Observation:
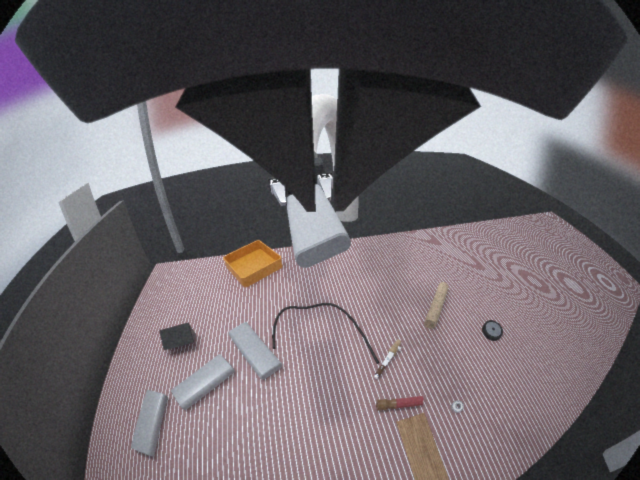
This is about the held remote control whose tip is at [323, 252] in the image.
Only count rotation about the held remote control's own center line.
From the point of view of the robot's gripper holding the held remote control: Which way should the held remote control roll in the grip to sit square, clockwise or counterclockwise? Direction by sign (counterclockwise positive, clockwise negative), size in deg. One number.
+20
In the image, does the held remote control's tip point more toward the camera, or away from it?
toward
